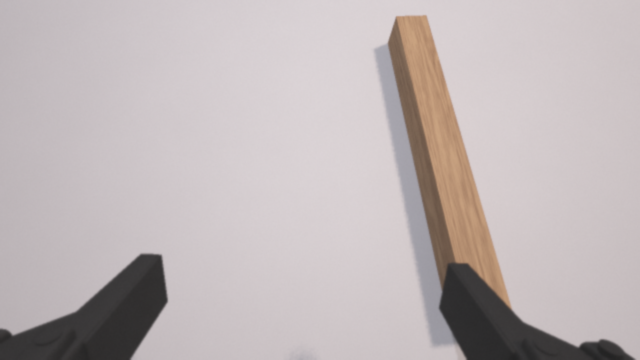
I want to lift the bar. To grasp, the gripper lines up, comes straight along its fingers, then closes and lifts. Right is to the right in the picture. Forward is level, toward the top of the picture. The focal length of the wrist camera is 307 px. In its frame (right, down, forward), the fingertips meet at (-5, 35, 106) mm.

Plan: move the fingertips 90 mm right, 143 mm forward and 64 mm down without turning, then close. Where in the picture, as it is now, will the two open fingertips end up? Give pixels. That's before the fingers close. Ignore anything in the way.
(367, 75) and (498, 81)

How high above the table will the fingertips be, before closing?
37 mm

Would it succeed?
No

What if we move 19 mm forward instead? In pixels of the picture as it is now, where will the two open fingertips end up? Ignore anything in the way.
(175, 223) and (435, 232)

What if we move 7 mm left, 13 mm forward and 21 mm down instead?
(176, 248) and (402, 255)

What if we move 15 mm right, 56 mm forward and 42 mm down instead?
(246, 174) and (422, 181)
